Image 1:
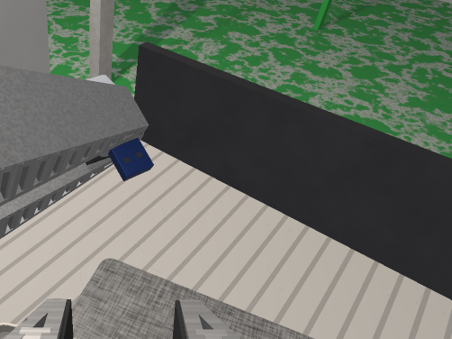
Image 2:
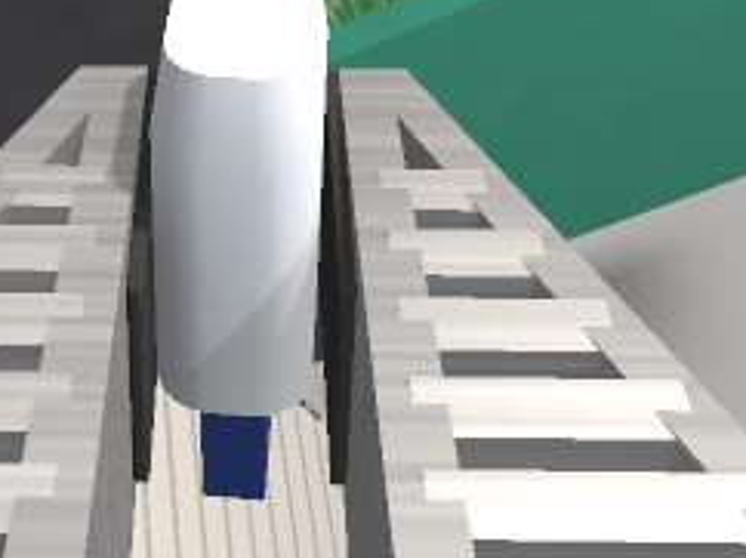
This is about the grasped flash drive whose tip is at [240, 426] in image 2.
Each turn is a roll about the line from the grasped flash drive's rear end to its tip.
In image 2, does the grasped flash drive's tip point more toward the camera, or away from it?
away

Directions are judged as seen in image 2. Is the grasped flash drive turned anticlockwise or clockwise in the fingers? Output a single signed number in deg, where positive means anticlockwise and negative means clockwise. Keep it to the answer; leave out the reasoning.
-5

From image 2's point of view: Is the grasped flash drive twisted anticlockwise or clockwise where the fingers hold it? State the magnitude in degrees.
clockwise, 5 deg

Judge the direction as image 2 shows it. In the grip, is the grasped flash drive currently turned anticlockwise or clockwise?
clockwise
